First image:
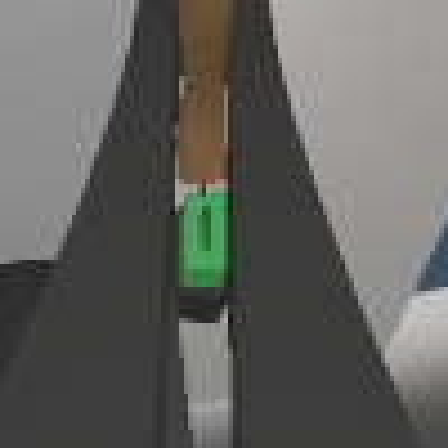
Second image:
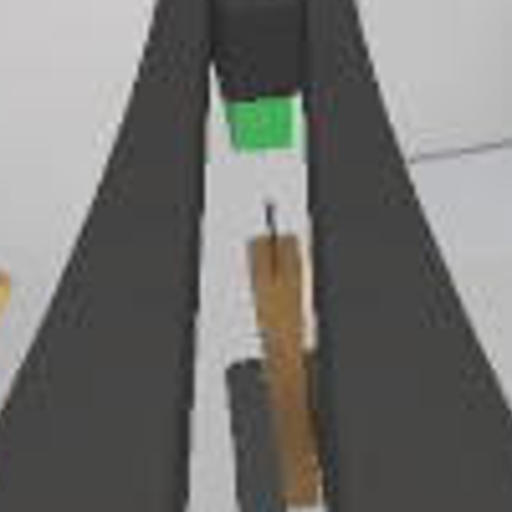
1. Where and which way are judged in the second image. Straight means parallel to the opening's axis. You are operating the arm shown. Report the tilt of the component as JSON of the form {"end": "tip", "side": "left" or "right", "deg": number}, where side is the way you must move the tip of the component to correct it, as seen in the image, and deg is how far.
{"end": "tip", "side": "right", "deg": 4}
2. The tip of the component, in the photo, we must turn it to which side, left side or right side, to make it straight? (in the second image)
right
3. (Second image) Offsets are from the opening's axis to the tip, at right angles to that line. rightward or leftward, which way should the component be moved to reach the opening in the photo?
leftward
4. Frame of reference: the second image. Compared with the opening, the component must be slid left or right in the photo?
Left
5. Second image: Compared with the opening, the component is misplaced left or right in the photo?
Right
